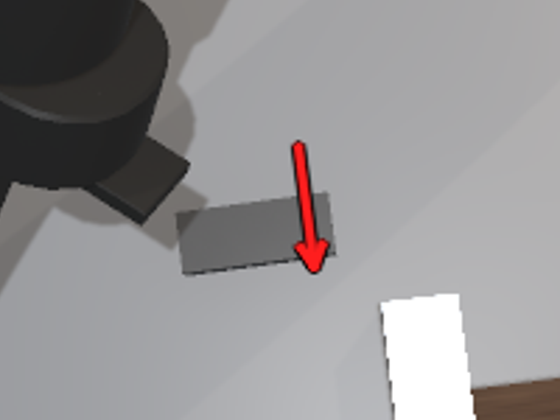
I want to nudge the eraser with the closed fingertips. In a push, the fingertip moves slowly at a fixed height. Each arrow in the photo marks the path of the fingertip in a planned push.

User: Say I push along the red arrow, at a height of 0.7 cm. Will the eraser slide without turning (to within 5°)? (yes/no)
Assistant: no
